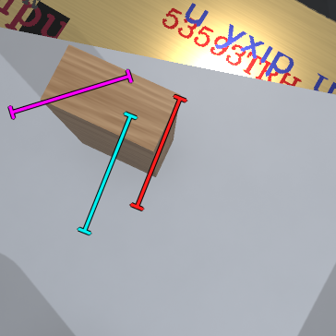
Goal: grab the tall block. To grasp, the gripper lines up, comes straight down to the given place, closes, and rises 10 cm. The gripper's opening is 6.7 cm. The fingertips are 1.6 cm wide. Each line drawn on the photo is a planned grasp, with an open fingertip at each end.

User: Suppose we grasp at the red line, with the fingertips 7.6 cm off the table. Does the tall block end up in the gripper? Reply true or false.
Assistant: true
